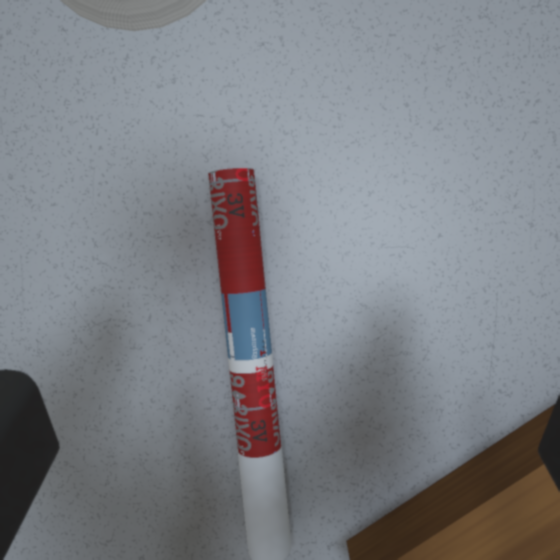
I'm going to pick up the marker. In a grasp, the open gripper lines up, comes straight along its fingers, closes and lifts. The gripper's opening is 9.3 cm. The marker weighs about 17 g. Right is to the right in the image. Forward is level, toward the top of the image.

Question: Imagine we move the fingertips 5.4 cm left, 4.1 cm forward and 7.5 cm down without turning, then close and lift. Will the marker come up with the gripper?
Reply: No.

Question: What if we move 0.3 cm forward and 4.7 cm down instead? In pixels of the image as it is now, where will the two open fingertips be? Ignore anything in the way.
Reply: (133, 338) and (457, 338)

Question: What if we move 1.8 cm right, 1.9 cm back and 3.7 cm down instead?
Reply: (188, 429) and (533, 430)

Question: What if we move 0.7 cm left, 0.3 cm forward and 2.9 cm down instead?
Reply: (81, 353) and (452, 354)

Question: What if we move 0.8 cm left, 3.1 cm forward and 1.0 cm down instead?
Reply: (30, 248) and (485, 246)

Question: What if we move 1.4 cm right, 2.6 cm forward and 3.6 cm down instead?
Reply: (170, 260) and (531, 259)
